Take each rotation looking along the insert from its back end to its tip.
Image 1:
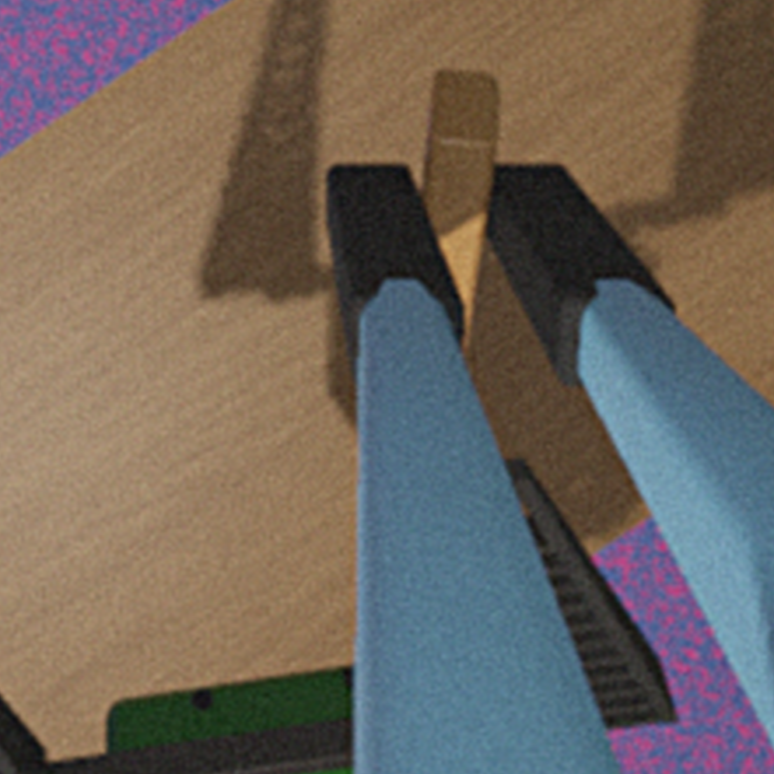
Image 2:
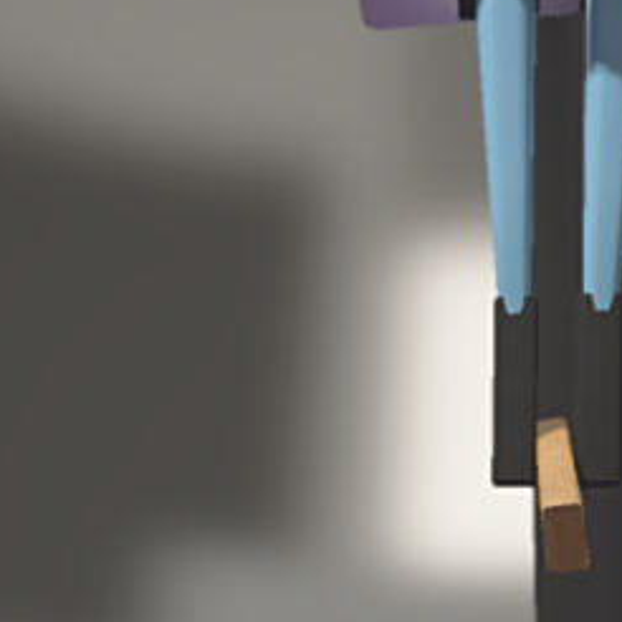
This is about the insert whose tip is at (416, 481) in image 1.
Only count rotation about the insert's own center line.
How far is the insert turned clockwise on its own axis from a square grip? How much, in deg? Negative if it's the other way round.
+8
